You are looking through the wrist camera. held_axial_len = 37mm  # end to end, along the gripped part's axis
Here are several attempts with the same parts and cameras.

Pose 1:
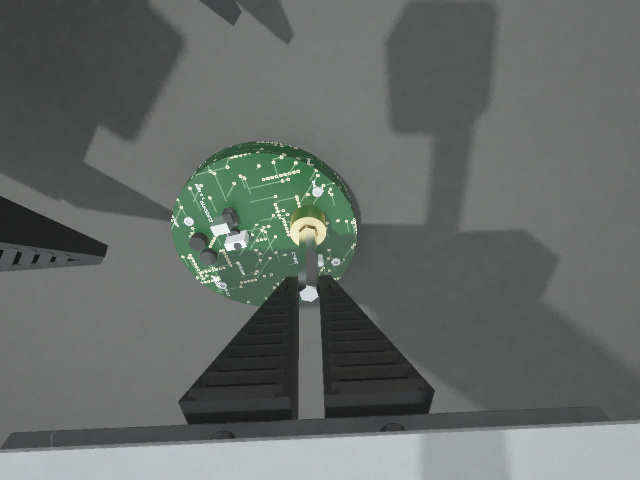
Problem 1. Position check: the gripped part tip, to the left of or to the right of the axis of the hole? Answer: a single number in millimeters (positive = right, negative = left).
0.0
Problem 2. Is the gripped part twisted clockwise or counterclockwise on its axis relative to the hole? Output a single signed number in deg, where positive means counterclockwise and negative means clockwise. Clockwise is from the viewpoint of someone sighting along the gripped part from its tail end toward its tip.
0

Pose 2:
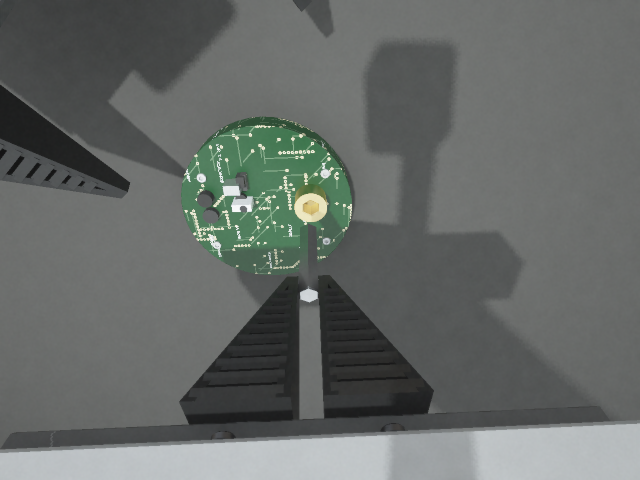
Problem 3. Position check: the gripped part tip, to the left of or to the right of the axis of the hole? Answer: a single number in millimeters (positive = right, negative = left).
-1.2
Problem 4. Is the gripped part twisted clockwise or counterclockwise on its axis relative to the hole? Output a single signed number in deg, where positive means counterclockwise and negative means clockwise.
0
